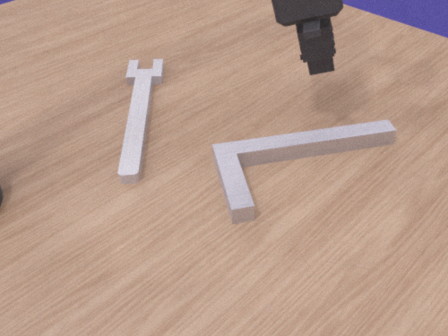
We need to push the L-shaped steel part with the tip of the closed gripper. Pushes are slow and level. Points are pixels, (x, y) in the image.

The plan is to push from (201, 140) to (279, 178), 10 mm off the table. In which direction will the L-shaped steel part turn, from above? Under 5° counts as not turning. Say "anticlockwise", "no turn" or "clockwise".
anticlockwise

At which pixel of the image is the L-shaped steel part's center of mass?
(286, 155)
